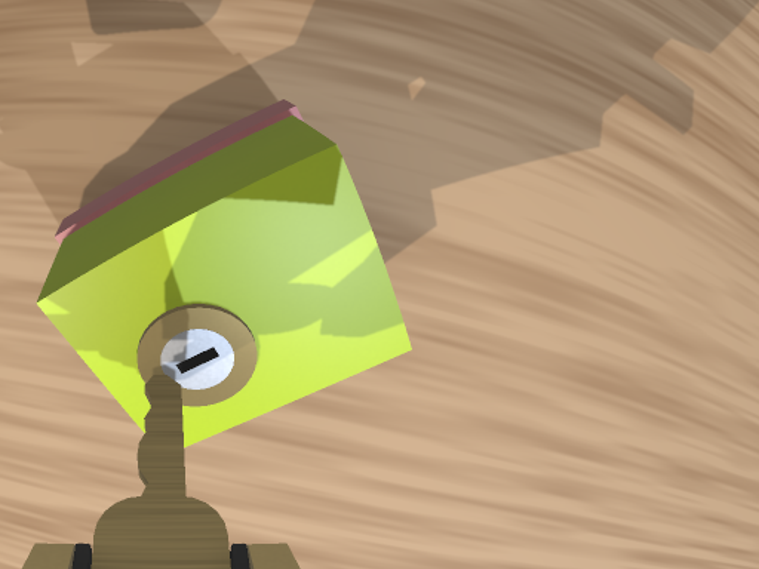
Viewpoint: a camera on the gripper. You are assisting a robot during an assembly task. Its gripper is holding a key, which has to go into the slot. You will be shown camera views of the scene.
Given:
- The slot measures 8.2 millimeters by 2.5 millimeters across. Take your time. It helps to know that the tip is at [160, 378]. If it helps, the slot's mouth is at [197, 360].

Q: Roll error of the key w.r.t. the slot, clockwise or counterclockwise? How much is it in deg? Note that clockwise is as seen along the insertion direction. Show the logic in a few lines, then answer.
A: Across its tip, its midline runs from [153, 378] to [166, 378]
Matched to the slot, that would run from [154, 381] to [165, 376]
So it's rolled about 31° clockwise
=> clockwise, 31 deg
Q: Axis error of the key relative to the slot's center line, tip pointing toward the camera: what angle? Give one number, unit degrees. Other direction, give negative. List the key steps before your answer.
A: Tip at [160, 378]
30 mm back along its center line: [160, 509]
If it were straight, that would be at [160, 497]
The difference has a component of 13.0 px away from the camera
At about 4.15 px/mm, that's 13.0 / 4.15 = 3.1 mm
Its tail end leans asin(3.1 / 30) = 6° that way, so its tip points toward the camera
=> 6
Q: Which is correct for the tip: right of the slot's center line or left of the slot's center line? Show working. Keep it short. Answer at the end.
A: Tip at [160, 378], slot at [197, 360]
Gap along the axis ≈ 0.3 mm
Pushed straight in, it lands at [160, 378]
Its miss has a component of 38.2 px left
Scale that way ≈ 5.22 px/mm
Offset = 38.2 / 5.22 = 7.3 mm
=> left
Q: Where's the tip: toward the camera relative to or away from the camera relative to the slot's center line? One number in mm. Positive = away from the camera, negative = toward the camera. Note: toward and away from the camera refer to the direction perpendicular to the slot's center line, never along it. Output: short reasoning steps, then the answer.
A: Tip at [160, 378], slot at [197, 360]
Gap along the axis ≈ 0.3 mm
Pushed straight in, it lands at [160, 378]
Its miss has a component of 16.0 px away from the camera
Scale that way ≈ 4.23 px/mm
Offset = 16.0 / 4.23 = 3.8 mm
=> 3.8
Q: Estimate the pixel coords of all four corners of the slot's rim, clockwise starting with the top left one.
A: [175, 364], [213, 346], [219, 356], [181, 373]
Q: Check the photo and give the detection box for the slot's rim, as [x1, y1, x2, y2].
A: [175, 346, 219, 373]
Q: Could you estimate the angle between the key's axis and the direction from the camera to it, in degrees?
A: 43 deg
